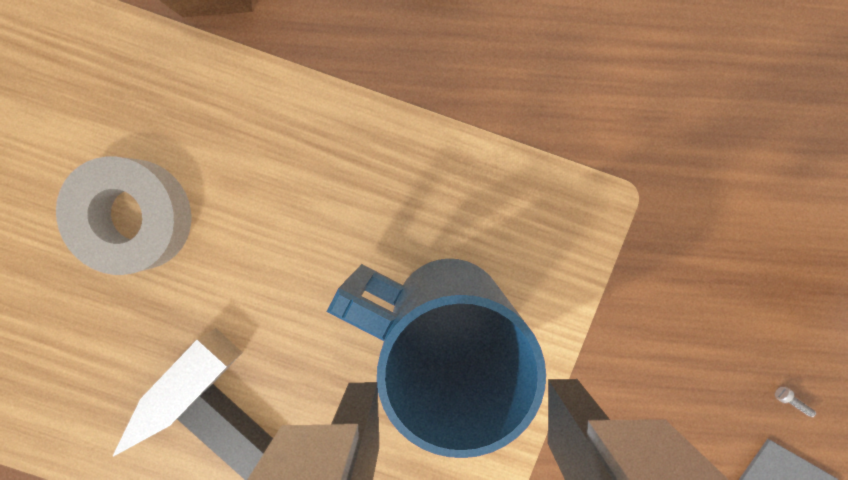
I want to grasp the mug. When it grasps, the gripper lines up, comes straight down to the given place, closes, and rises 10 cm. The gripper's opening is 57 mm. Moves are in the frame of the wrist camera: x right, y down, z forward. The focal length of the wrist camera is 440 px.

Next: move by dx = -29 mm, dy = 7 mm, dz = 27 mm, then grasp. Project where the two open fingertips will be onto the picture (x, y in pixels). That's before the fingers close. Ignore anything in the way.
(313, 405) and (456, 403)

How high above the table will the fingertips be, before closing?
104 mm

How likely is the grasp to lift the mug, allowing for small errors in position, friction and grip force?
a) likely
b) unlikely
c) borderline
b

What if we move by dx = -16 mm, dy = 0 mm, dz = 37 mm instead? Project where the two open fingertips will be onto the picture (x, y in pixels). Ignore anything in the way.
(348, 379) and (483, 377)

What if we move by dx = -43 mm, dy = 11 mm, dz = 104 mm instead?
(323, 361) and (422, 360)

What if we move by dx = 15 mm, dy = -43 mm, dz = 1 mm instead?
(422, 285) and (591, 282)
